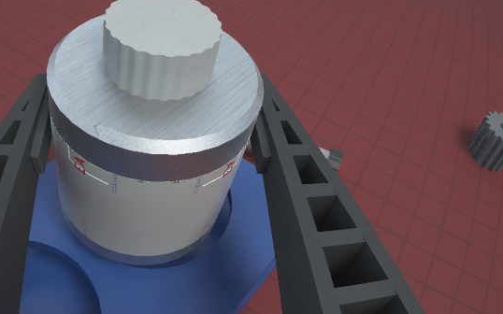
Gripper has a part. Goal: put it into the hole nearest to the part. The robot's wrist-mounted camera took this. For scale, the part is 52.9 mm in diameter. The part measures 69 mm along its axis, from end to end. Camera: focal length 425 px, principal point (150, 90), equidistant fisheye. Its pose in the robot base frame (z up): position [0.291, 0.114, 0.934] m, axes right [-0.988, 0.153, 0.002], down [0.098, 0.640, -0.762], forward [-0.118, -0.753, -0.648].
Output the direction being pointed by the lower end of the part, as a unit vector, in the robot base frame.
[0.09, -0.04, -1.00]

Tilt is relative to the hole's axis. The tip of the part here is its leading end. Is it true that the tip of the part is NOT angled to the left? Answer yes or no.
no

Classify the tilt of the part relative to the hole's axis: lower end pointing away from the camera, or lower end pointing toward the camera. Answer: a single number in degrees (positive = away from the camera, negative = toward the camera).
2

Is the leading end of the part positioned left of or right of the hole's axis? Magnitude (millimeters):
5 mm left

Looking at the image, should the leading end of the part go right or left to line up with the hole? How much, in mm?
5 mm right

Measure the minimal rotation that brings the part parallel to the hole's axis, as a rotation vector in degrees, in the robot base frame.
[2, 5, 0]

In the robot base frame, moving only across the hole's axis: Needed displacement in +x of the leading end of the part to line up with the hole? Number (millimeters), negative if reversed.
-5

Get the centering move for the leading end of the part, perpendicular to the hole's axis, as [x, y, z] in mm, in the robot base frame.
[-4.9, -2.4, 0.0]

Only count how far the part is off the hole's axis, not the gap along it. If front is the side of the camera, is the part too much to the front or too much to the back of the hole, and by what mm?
Too much to the front, 3 mm.

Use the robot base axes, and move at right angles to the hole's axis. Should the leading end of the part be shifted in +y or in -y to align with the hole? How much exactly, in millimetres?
2 mm -y

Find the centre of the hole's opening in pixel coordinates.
(152, 197)

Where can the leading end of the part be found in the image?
(139, 195)

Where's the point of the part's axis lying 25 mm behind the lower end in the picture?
(146, 148)

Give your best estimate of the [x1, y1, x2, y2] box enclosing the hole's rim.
[73, 140, 231, 268]

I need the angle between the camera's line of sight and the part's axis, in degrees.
34

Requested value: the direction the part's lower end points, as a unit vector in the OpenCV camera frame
[-0.10, 0.74, 0.67]

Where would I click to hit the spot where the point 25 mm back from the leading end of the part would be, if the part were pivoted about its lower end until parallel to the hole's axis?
(138, 146)

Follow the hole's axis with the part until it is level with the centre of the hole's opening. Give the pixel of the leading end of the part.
(139, 204)

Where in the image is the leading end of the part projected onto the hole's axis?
(153, 188)
